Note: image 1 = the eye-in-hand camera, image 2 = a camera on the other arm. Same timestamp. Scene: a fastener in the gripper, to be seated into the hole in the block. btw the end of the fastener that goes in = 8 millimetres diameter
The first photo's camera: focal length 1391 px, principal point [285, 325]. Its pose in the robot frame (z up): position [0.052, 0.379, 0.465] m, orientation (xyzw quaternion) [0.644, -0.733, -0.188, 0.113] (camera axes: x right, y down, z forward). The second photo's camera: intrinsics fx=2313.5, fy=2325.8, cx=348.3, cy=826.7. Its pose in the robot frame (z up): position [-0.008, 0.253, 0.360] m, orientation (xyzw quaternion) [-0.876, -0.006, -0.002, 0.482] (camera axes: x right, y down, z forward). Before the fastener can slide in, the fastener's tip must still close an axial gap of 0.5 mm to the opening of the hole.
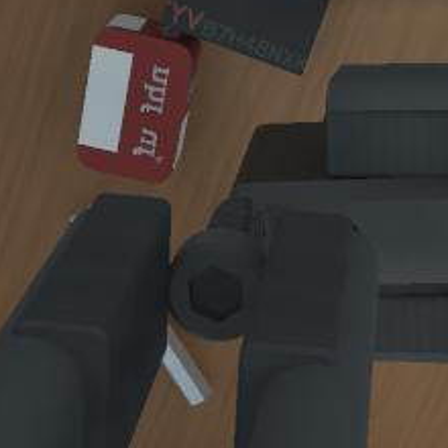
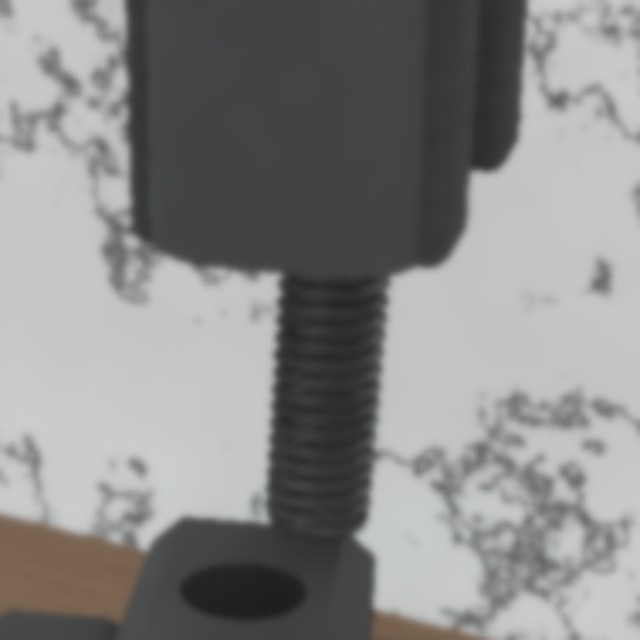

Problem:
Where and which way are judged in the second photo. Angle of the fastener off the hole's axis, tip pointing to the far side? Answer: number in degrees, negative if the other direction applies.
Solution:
1
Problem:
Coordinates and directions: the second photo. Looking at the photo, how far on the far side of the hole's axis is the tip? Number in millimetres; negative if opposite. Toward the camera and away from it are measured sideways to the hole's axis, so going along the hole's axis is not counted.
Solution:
11
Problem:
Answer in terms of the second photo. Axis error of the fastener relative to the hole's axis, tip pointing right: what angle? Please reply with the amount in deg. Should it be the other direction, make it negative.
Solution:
-2
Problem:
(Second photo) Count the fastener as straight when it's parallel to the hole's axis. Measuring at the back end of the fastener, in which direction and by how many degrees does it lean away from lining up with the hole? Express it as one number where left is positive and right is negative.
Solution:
-2°
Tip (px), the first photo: [241, 222]
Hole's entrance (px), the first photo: [330, 245]
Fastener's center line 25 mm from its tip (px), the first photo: [219, 283]
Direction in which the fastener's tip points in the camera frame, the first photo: [0.07, -0.36, 0.93]
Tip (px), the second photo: [317, 516]
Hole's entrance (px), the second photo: [243, 591]
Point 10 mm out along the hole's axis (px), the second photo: [246, 456]
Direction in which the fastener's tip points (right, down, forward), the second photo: [-0.07, 0.83, 0.55]
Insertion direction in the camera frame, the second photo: [-0.05, 0.84, 0.53]
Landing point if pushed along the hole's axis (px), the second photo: [316, 522]
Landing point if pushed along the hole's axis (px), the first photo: [241, 220]
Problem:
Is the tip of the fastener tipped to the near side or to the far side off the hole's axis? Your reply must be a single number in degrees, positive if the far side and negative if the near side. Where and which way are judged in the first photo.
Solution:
2
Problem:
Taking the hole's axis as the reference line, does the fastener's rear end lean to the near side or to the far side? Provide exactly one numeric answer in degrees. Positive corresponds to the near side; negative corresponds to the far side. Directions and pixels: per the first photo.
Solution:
2
